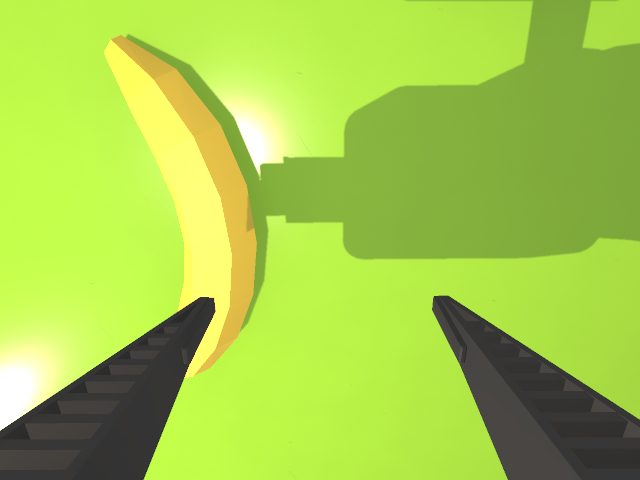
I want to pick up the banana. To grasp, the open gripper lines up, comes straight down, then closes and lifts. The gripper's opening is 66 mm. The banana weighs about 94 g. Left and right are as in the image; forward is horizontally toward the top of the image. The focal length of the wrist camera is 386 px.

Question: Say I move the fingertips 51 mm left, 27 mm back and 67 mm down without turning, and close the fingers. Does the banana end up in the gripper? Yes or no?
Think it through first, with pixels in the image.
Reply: Open fingertips: (153, 282) and (287, 281)
Their height above the table: 11 mm
Way in: clear.
The fingers overlap it by 18 mm from their tips.
Width at the pads: 34 mm
Once gripped, the pads press on it about 15° from head-on.
Weight: about 94 g
Center of mass: (201, 241), 23 mm horizontally from the middle of where it's gripped
The pads can hold that.
Answer: Yes

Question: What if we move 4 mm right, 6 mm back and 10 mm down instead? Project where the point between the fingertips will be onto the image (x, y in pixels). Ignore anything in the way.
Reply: (336, 304)

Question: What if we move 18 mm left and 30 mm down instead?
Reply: (275, 263)

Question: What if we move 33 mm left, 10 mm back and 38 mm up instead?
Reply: (175, 430)

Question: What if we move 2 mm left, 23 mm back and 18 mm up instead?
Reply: (316, 407)

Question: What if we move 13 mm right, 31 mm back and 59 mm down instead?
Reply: (350, 297)

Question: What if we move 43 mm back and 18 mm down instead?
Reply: (323, 376)
